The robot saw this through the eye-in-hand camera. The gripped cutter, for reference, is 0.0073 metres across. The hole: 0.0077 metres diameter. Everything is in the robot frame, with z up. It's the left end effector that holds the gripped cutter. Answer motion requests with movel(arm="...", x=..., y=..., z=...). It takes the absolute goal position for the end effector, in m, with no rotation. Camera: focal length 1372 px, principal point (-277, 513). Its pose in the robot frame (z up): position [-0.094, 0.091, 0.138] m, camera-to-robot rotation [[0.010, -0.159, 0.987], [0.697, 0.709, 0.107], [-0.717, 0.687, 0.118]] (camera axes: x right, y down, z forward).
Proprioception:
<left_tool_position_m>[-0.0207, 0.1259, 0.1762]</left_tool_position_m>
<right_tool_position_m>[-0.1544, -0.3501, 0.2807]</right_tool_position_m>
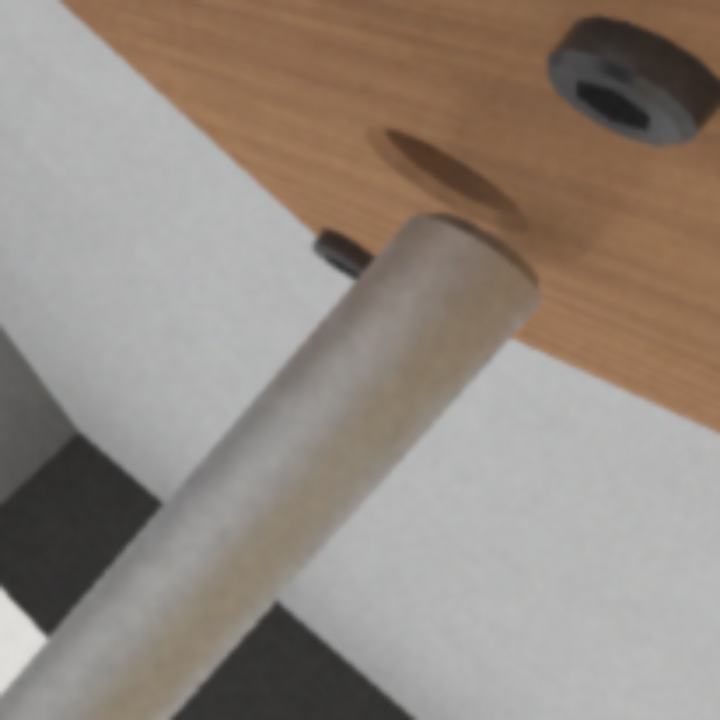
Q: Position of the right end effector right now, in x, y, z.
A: [-0.1544, -0.3501, 0.2807]
